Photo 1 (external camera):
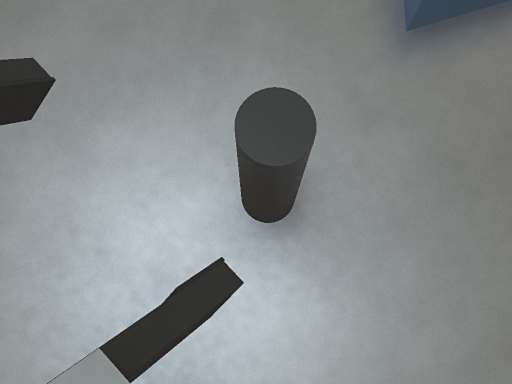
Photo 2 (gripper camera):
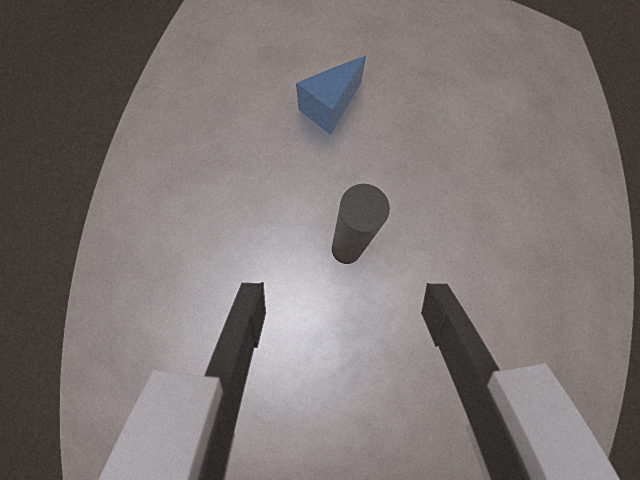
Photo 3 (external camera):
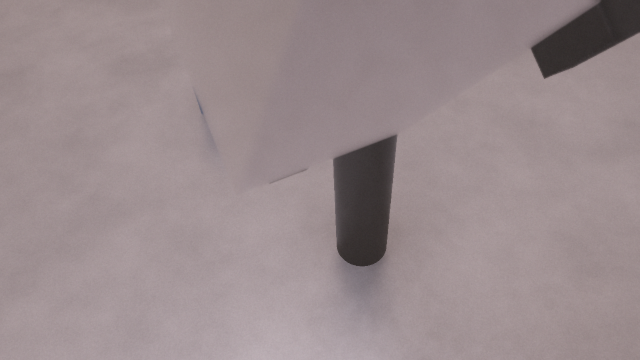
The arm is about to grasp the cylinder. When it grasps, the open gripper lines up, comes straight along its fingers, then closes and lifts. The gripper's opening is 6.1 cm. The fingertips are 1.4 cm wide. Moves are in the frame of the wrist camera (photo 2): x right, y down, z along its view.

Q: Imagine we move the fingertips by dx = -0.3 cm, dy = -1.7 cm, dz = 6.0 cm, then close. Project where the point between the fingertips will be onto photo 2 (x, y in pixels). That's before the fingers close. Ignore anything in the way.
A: (332, 249)

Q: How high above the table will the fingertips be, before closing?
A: 7.2 cm

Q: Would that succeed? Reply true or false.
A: false
